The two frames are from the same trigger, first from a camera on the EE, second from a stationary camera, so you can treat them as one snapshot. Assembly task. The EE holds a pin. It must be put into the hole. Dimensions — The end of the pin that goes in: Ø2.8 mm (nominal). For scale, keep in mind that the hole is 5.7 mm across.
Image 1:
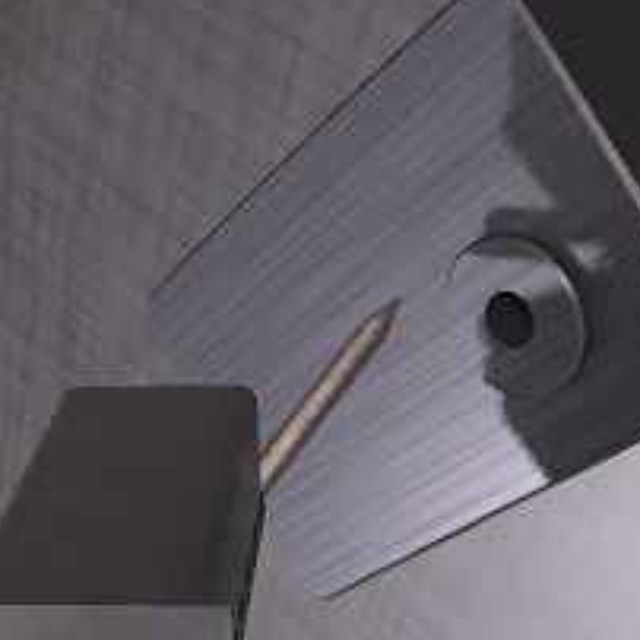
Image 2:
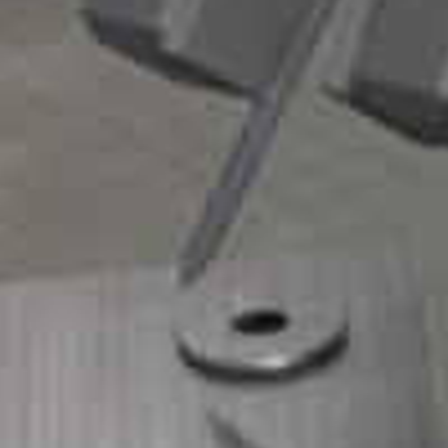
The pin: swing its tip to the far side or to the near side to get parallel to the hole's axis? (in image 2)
near side
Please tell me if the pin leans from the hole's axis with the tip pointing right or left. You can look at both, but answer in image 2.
left
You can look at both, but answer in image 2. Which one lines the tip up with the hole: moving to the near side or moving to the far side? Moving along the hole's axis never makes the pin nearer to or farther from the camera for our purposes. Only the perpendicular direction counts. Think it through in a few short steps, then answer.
Image 2: tip at [181, 289], hole at [260, 322]
Image 1: tip at [400, 297], hole at [509, 319]
Let g be the gap along the axis, d the offset away from image 2's camera, and s the offset to the right in image 2
s ≈ -7.0 mm
In image 2 it looks 3.8 mm out along the axis: 0.89 g + 0.46 d + 0.01 s = 3.8
In image 1 it looks 8.3 mm out along the axis: 0.65 g - 0.75 d - 0.1 s = 8.3
Solving: g = 6.6 mm, d = -4.4 mm
So: far side
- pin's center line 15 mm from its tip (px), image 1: [305, 419]
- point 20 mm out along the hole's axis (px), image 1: [370, 387]
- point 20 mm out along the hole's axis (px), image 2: [238, 131]
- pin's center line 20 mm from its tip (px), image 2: [247, 152]
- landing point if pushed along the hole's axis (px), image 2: [189, 352]
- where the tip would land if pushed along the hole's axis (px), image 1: [443, 279]
